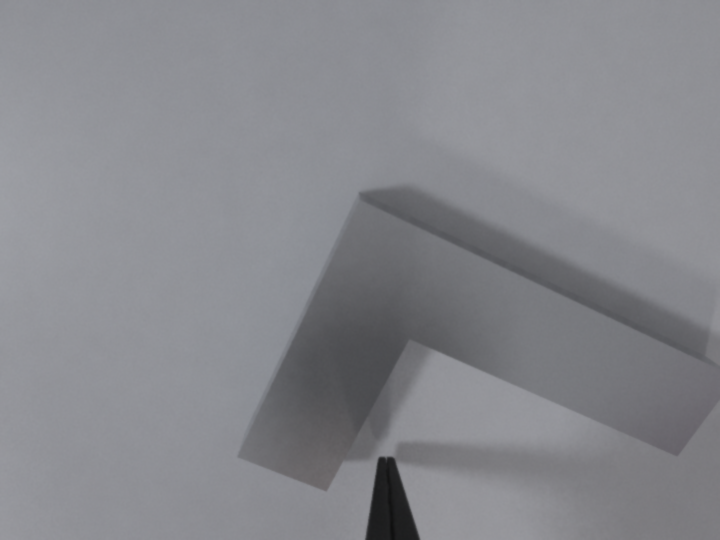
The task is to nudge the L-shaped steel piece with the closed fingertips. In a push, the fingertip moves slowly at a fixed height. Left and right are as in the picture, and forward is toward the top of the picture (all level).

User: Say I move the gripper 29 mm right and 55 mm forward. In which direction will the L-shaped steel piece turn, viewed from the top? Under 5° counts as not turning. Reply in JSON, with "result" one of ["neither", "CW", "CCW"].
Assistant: {"result": "neither"}

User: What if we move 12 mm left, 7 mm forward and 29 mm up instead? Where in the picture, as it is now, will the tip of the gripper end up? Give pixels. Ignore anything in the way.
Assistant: (339, 520)
